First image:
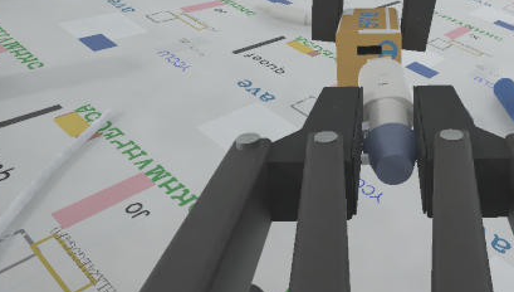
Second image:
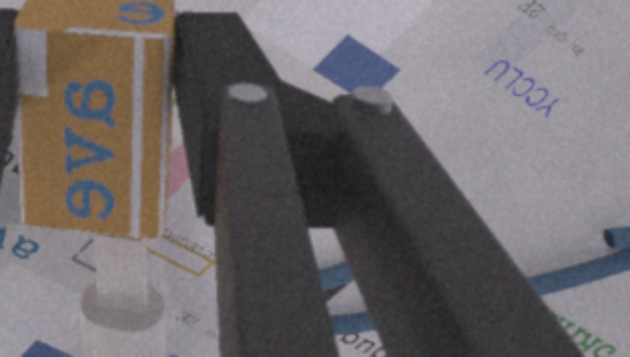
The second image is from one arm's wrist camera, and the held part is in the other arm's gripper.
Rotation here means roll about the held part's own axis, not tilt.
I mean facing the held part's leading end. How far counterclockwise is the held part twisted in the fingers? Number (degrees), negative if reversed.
-6
